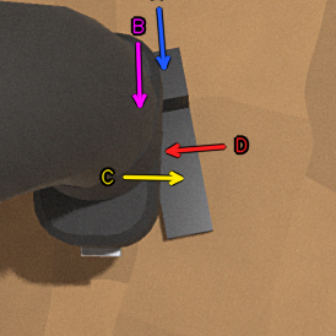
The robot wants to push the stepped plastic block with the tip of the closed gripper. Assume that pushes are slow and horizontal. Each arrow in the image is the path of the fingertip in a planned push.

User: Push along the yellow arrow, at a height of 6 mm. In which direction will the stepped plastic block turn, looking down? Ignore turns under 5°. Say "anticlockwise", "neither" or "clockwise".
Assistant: anticlockwise

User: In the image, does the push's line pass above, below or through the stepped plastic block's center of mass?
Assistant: Below it

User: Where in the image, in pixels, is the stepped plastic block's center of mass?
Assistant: (169, 124)

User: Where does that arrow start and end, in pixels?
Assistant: From (124, 177) to (180, 178)
